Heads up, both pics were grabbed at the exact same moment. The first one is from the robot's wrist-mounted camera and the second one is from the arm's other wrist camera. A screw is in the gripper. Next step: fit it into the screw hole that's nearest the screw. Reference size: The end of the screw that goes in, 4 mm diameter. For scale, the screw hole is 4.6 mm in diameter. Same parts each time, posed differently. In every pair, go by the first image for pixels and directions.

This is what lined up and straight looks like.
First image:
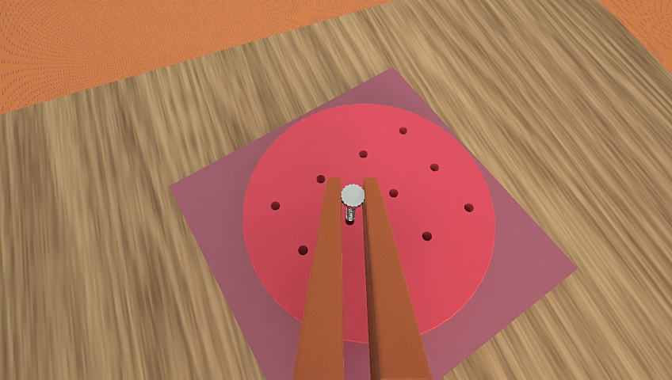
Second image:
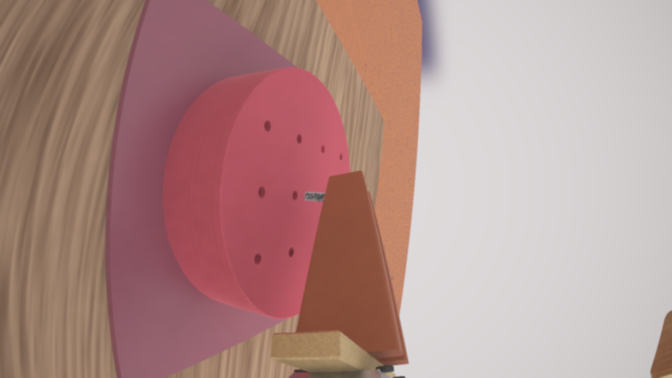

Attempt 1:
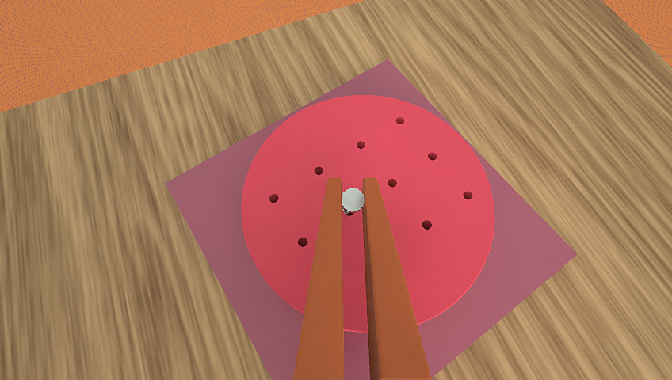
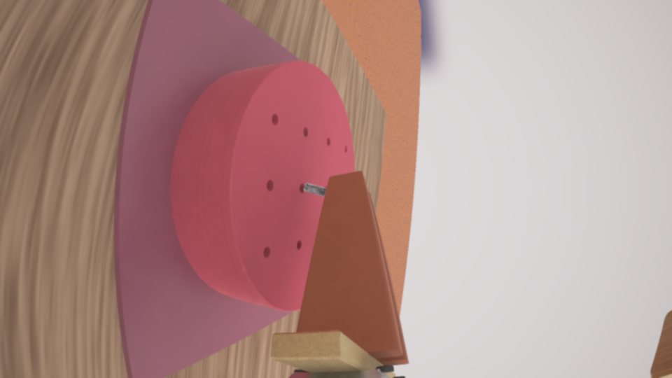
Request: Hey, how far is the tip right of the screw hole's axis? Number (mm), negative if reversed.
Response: -1.2
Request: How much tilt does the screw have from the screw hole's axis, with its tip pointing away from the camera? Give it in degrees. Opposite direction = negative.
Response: 11
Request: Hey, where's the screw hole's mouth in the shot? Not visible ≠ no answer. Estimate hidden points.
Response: [349, 211]
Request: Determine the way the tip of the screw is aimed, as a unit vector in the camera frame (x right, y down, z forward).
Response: [-0.06, 0.20, 0.98]
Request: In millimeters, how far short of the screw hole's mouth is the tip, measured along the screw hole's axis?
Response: 2.5 mm

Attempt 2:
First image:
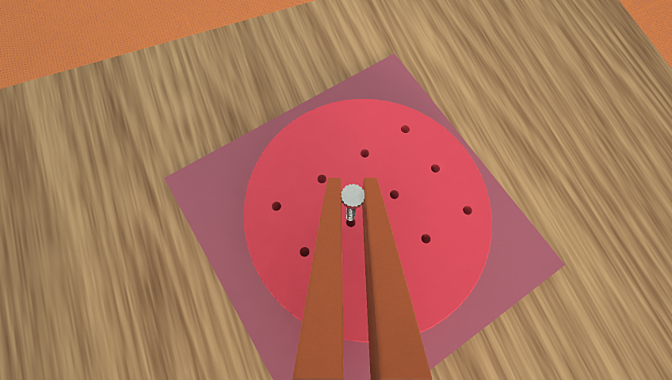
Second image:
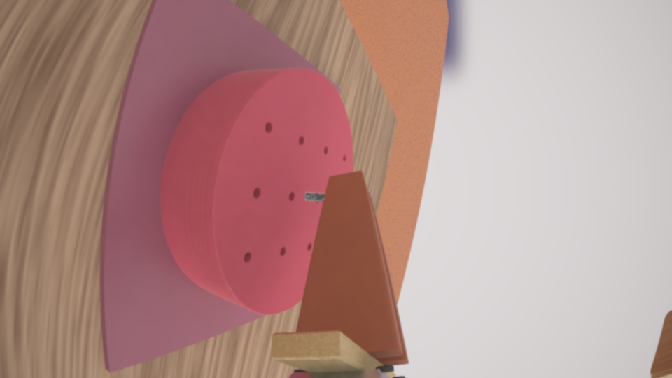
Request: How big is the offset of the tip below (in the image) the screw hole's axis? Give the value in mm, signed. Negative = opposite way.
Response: -1.0
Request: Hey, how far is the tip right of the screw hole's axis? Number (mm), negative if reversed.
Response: -0.8
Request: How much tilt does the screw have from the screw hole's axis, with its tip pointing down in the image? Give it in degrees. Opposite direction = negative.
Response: 6
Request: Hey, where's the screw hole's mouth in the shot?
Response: [350, 222]
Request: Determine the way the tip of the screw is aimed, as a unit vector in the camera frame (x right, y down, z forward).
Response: [0.00, 0.39, 0.92]
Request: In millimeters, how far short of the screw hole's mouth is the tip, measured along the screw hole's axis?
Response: 7.6 mm

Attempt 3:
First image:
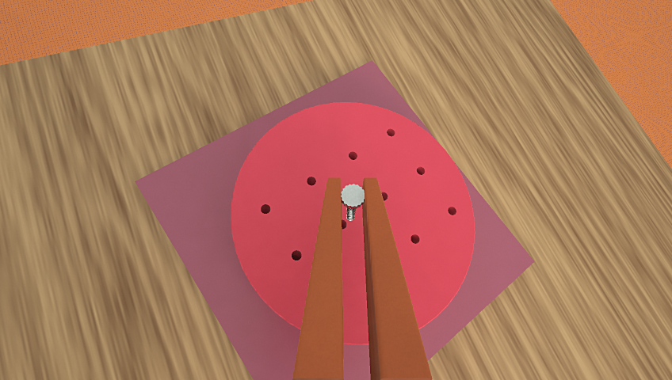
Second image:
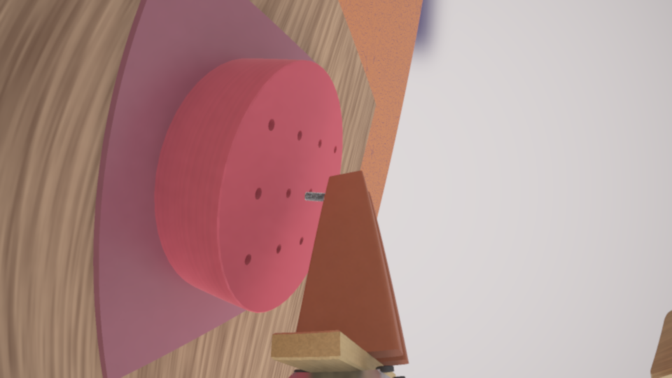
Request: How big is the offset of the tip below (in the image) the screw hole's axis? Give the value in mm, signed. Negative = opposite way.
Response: -2.0
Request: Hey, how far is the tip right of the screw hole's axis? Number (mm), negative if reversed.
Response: 2.5
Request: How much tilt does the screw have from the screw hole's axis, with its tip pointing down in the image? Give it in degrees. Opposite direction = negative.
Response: 4
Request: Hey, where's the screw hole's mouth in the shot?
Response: [342, 224]
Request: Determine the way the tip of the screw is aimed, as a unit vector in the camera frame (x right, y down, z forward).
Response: [0.00, 0.39, 0.92]
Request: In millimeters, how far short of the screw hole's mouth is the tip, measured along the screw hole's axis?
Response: 7.4 mm
